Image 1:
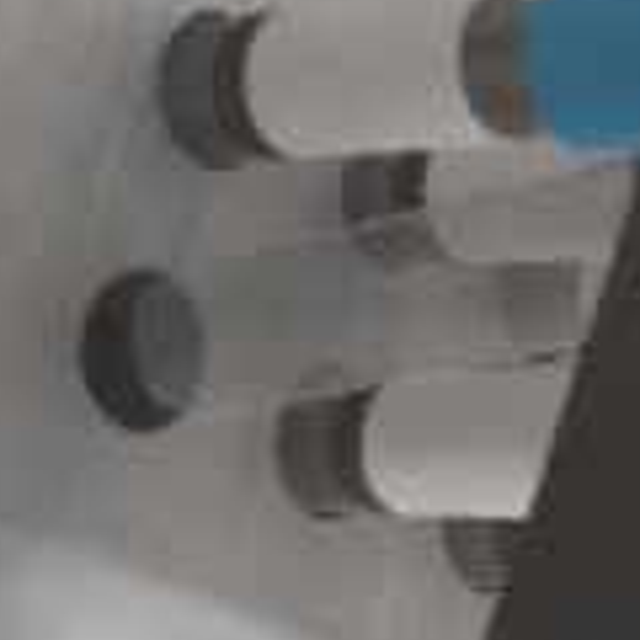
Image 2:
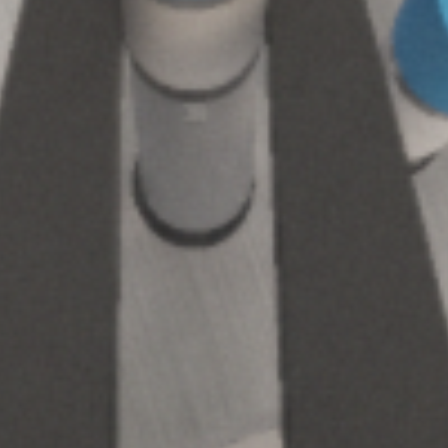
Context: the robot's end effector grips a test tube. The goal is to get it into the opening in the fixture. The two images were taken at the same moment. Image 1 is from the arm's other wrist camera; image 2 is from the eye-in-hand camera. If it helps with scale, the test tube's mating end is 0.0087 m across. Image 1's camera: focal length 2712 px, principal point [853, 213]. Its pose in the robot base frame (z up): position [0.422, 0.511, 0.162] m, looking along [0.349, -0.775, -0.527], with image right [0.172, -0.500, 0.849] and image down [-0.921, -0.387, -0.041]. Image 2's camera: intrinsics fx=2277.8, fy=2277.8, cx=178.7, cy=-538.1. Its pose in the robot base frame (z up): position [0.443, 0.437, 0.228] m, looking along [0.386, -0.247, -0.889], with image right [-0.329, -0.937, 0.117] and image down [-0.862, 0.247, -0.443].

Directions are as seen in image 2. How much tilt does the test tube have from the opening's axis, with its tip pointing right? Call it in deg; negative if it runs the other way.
7
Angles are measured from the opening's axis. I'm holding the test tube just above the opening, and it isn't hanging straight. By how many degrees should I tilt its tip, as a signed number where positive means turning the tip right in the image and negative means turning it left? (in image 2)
-7°
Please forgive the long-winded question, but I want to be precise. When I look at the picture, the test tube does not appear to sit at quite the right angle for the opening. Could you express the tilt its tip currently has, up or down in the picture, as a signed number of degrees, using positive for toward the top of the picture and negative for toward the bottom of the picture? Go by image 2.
-4°
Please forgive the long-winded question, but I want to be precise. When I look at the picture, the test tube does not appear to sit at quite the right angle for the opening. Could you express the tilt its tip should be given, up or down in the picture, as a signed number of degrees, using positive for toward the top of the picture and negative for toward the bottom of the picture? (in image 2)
+4°
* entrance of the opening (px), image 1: [144, 350]
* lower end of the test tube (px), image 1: [186, 346]
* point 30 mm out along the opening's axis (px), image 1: [549, 342]
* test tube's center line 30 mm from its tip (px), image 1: [578, 257]
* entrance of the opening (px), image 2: [193, 184]
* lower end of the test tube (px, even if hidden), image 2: [196, 176]
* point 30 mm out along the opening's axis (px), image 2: [248, 112]
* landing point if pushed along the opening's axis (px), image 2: [190, 183]
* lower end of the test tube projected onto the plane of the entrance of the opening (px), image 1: [142, 347]
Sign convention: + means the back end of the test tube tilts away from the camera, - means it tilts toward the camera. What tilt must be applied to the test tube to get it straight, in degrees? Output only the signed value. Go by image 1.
+3
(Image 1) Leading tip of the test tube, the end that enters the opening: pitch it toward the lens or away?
Toward the lens
